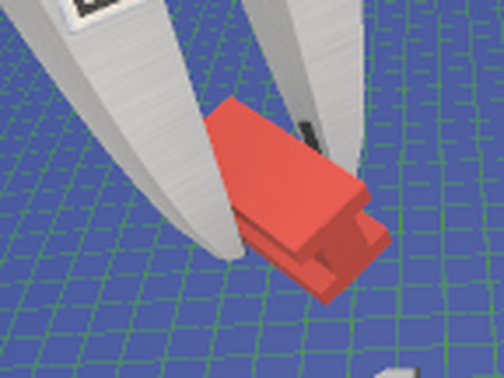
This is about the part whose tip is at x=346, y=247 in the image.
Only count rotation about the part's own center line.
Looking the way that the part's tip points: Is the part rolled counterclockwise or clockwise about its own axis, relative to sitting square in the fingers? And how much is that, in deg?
clockwise, 19 deg
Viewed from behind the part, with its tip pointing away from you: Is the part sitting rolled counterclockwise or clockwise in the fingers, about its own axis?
clockwise
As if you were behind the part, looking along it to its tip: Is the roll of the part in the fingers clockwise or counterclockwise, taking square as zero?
clockwise
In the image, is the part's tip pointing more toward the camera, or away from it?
toward
